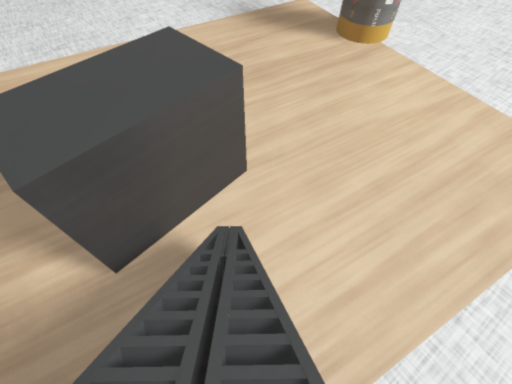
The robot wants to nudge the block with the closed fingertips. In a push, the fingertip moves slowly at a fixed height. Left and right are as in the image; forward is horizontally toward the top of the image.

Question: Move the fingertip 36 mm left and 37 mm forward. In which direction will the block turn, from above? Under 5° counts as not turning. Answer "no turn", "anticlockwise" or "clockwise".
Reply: no turn

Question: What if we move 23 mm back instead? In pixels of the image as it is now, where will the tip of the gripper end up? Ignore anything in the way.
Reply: [226, 298]

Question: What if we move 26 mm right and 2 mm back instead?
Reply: [293, 245]

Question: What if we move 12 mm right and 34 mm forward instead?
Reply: [258, 174]
